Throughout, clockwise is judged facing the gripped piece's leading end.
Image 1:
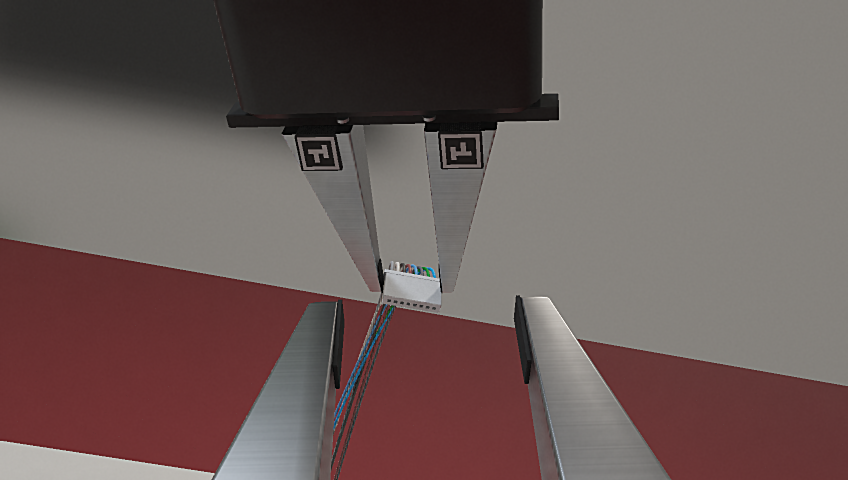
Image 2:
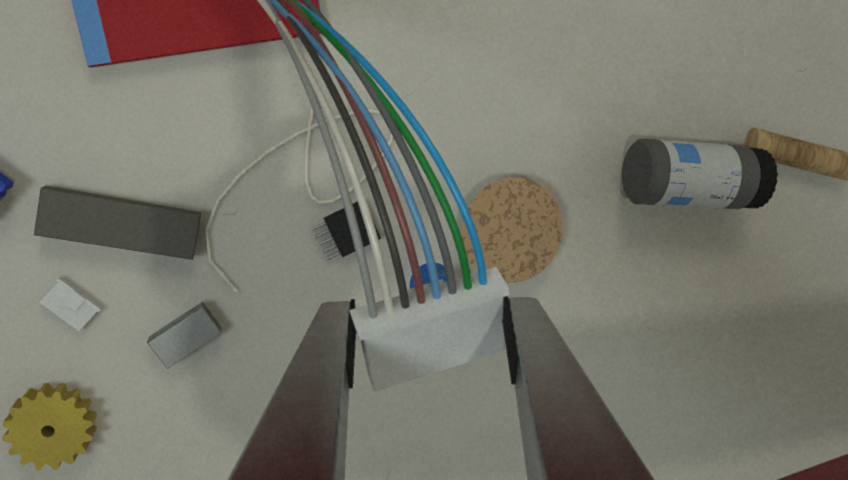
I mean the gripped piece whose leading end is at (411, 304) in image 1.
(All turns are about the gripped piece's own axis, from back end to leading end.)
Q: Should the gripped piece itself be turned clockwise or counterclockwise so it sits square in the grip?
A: Counterclockwise

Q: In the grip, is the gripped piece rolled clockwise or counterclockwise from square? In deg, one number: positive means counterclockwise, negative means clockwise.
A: -17
